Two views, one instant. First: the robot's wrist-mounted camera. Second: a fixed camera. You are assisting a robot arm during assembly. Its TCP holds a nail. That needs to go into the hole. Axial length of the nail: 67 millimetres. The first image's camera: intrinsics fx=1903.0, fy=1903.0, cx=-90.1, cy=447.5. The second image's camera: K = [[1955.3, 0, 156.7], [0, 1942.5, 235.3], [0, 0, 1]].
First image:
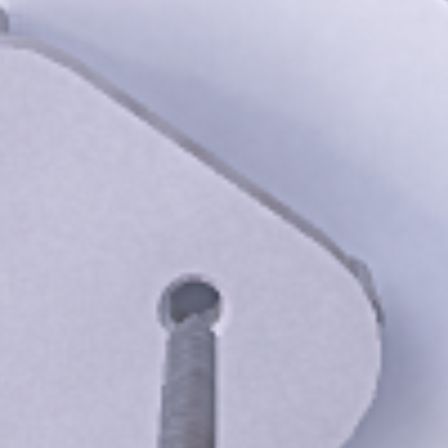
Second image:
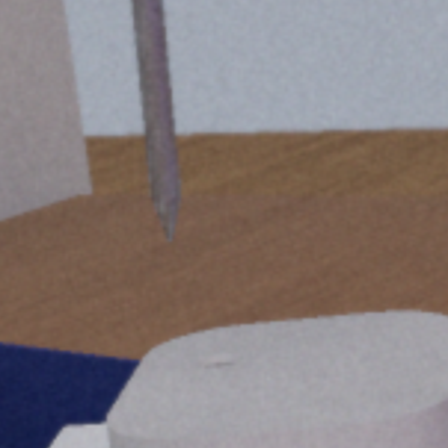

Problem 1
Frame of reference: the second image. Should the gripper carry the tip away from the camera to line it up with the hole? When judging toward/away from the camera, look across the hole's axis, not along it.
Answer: yes

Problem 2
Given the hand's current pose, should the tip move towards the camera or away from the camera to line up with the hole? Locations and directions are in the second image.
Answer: away
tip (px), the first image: [193, 319]
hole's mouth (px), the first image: [195, 309]
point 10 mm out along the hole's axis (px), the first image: [195, 338]
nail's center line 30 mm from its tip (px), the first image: [186, 444]
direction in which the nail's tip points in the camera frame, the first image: [0.15, -0.40, 0.90]
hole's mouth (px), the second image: [219, 360]
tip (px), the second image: [170, 240]
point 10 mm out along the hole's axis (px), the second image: [210, 299]
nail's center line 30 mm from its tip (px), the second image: [151, 49]
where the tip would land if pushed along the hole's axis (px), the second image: [188, 368]
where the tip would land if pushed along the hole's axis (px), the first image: [193, 258]

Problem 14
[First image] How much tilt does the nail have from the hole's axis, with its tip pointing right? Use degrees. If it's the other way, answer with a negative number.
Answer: 1
